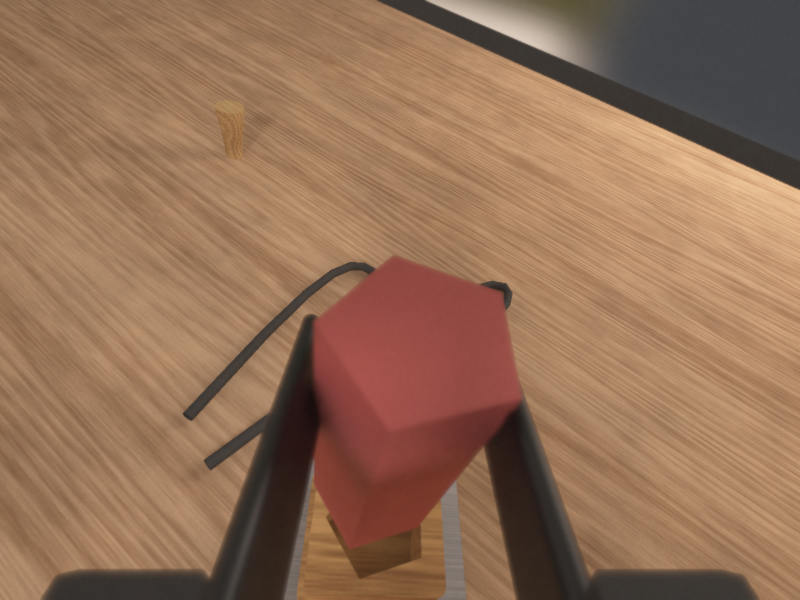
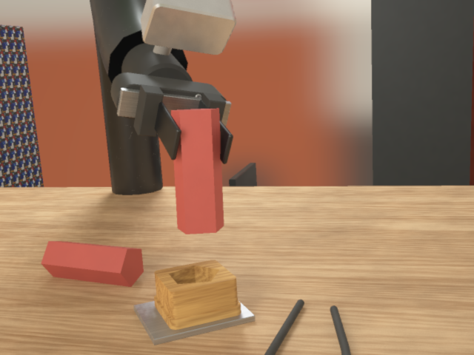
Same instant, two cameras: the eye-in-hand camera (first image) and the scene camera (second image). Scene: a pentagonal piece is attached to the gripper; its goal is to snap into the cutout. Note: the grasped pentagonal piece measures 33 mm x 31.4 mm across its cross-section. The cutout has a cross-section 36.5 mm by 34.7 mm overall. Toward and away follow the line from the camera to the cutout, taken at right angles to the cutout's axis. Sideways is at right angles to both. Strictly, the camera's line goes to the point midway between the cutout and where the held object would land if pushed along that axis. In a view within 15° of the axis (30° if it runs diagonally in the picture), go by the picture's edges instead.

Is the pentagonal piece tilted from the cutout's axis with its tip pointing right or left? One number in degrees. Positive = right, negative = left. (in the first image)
1
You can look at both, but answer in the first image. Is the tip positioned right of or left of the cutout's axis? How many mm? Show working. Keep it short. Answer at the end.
Tip at (371, 488), cutout at (378, 520)
Gap along the axis ≈ 32.5 mm
Pushed straight in, it lands at (358, 518)
Its miss has a component of 18.8 px left
Scale that way ≈ 2.81 px/mm
Offset = 18.8 / 2.81 = 6.7 mm
So: Left, 6.7 mm
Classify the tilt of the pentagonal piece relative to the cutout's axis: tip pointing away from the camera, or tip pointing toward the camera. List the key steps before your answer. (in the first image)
If it were straight, the pentagonal piece would be seen about 19° from end-on
It's seen about 17° from end-on
Its upper end leans 19 - 17 = 2° toward the camera, so its tip points away from the camera
So: Away
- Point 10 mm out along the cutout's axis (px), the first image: (383, 512)
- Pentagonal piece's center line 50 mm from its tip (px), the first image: (395, 419)
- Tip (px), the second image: (200, 228)
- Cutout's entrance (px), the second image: (194, 274)
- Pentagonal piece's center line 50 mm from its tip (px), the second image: (197, 157)
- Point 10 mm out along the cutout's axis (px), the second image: (193, 261)
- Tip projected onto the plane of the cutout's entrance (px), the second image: (204, 272)
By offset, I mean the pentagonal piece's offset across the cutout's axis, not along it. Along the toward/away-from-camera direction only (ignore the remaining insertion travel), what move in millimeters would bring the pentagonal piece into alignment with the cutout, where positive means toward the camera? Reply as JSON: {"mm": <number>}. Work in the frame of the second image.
{"mm": 1.9}
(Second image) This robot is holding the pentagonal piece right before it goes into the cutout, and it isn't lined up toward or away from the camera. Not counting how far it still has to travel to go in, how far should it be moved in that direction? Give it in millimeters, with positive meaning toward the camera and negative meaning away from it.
+1.9 mm
